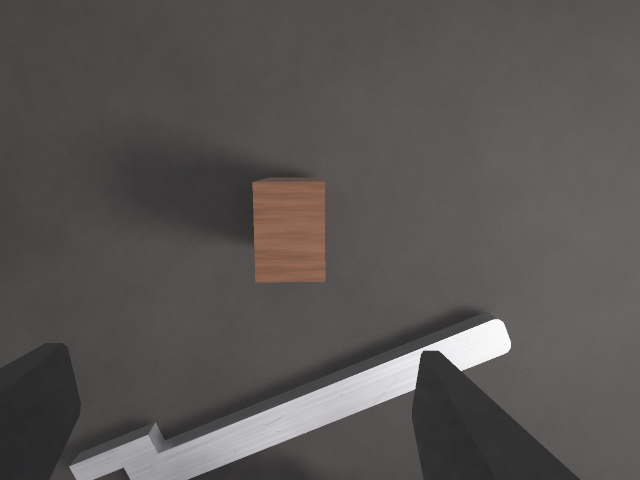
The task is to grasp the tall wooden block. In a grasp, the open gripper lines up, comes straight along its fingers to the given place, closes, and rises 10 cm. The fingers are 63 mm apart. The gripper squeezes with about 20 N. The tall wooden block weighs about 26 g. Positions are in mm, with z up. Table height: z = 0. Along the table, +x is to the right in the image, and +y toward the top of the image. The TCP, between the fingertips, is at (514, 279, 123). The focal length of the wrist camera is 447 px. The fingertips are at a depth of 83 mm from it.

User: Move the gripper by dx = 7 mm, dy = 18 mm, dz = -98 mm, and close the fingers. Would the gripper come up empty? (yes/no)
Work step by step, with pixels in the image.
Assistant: Open fingertips: (215, 219) and (375, 223)
Their height above the table: 24 mm
Way in: clear.
The fingers overlap it by 40 mm from their tips.
Width at the pads: 22 mm
Once gripped, the pads press on it head-on.
Weight: about 26 g
Center of mass: (292, 221)
The pads can hold that.
Answer: no

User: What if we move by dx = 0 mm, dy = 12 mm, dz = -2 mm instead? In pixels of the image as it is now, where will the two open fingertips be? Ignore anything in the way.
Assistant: (75, 310) and (415, 317)

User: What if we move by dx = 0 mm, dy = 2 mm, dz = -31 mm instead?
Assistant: (138, 312) and (387, 318)

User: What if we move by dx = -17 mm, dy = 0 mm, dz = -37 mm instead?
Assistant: (79, 312) and (318, 318)
